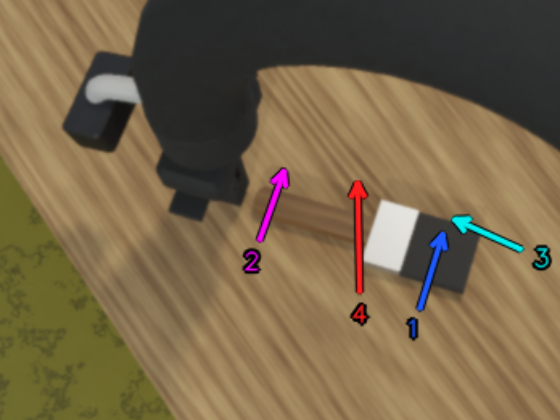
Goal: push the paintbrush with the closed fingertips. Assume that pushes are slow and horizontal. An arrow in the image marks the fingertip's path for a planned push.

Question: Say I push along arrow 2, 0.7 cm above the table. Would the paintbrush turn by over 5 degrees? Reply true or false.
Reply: true

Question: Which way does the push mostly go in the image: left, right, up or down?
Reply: up

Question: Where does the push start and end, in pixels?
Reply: From (259, 239) to (283, 171)
